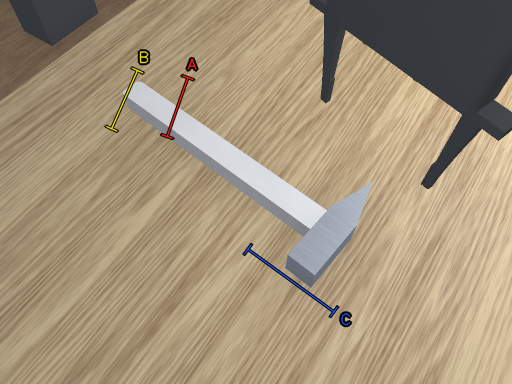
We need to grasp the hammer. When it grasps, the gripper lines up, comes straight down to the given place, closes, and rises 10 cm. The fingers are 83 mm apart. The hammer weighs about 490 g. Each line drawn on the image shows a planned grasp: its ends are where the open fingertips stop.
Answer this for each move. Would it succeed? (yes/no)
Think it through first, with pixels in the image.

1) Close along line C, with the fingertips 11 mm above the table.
Open fingertips: [247, 249] and [333, 311]
Way in: clear.
Between the pads: nothing. They close 7 mm to the side of it.
Answer: no
